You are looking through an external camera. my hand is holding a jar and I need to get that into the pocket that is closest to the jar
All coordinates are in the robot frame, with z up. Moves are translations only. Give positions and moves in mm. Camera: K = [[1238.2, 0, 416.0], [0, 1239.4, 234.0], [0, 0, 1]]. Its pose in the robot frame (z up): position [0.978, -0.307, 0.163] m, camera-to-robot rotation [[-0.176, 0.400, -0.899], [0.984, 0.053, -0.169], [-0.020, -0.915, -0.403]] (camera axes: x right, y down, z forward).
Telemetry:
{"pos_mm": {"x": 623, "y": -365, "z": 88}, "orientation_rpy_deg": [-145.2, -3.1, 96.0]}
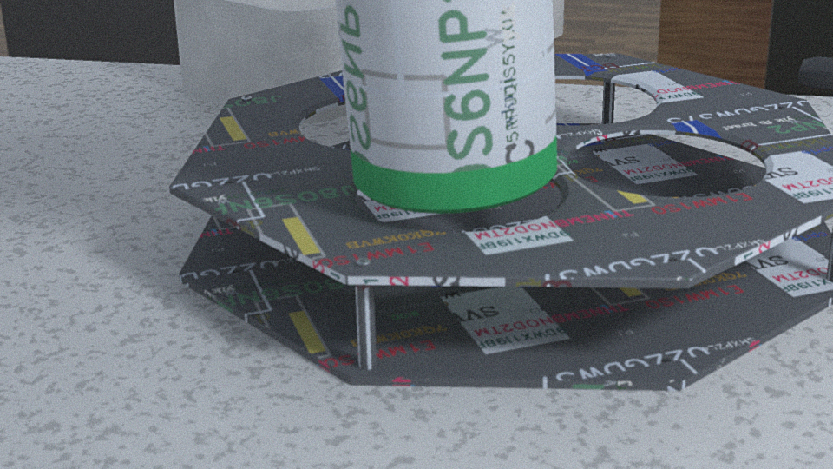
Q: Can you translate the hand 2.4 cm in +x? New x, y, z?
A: {"x": 647, "y": -365, "z": 88}
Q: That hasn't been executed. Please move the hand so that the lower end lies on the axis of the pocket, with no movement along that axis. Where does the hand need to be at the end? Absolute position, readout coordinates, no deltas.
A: {"x": 616, "y": -365, "z": 88}
